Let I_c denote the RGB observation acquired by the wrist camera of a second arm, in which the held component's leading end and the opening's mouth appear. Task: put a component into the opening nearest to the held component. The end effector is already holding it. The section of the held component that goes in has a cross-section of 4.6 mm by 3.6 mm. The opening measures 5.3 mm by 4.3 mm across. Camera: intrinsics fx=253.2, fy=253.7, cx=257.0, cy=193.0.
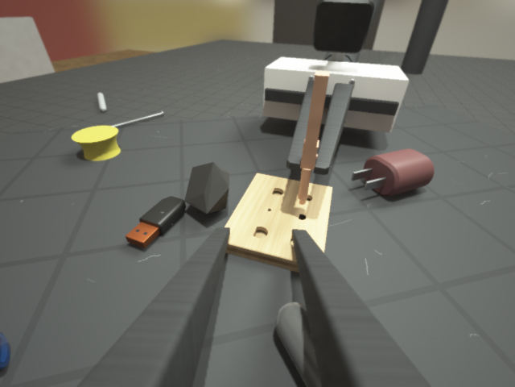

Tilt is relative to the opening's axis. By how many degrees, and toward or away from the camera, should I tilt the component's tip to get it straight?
2 degrees, toward the camera.

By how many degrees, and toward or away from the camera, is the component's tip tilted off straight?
2 degrees, away from the camera.

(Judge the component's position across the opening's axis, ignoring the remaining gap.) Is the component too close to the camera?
No.

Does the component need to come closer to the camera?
Yes.

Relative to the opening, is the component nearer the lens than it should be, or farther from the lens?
Farther

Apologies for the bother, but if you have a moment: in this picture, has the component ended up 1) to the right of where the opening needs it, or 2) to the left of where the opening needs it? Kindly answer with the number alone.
2

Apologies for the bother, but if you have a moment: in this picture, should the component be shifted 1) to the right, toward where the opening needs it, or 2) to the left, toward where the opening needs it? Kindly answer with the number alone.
1
